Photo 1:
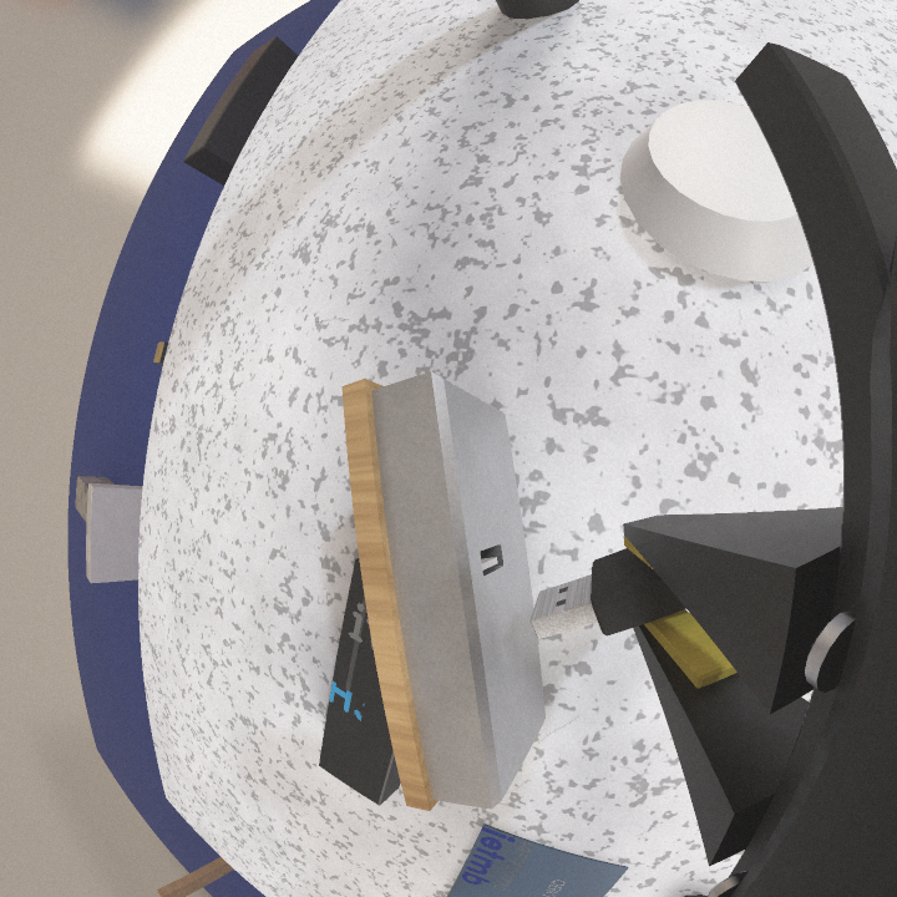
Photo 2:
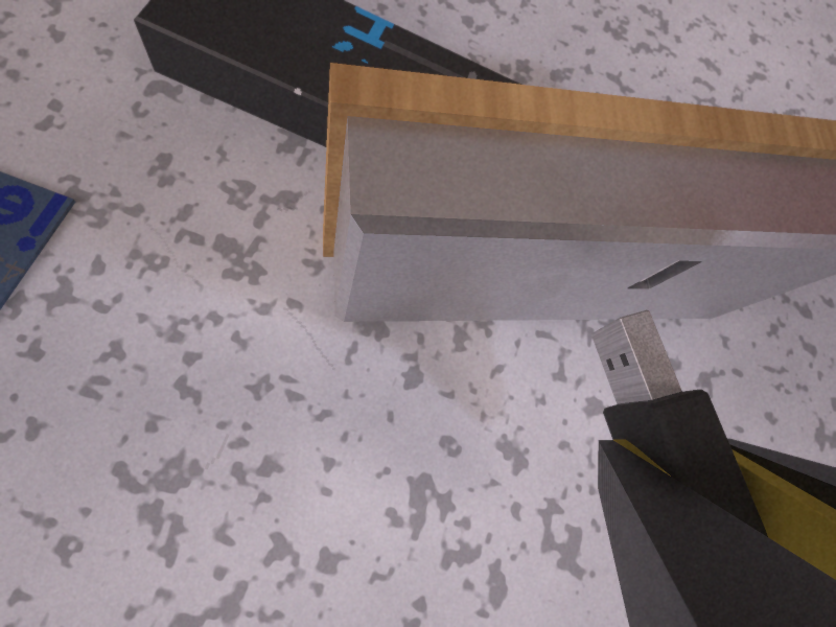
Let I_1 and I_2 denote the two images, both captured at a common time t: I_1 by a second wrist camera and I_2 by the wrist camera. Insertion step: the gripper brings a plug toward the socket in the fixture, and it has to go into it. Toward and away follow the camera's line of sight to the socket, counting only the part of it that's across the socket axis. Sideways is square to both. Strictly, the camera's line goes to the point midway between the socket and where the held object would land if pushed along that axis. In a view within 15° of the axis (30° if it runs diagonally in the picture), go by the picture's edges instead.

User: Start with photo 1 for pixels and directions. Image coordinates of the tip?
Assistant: (538, 614)
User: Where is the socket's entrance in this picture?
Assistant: (492, 559)
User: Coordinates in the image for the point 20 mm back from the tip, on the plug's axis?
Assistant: (638, 581)
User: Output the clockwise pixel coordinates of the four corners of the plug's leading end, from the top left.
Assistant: (538, 590), (546, 608), (537, 640), (529, 620)
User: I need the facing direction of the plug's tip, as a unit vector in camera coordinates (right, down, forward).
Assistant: [-0.85, 0.39, 0.36]
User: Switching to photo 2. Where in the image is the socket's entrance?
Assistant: (662, 275)
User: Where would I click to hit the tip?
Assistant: (617, 322)
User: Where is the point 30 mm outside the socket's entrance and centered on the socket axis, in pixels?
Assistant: (707, 464)
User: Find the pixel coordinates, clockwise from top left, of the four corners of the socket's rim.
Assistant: (625, 288), (676, 260), (703, 261), (649, 288)
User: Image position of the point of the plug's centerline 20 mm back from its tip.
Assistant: (668, 454)
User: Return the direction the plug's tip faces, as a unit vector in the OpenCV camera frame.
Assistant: [-0.26, -0.94, 0.23]
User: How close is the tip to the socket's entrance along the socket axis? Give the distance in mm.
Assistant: 8.5 mm
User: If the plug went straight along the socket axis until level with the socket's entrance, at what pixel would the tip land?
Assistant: (606, 270)
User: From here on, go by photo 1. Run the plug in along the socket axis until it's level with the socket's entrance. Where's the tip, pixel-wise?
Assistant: (497, 616)
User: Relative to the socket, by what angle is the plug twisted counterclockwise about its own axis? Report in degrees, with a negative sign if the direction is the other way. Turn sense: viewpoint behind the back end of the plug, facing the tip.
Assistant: 14
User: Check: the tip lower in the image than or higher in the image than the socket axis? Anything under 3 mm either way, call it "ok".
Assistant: Lower
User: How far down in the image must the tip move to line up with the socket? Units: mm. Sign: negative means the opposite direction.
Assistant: -11.8
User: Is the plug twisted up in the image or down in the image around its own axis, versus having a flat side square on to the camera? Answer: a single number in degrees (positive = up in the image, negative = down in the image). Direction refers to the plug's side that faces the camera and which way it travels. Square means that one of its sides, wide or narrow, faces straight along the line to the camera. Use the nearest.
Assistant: -26
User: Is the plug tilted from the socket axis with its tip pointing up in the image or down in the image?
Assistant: Down
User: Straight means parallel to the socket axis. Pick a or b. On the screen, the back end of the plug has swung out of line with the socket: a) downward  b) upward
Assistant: b
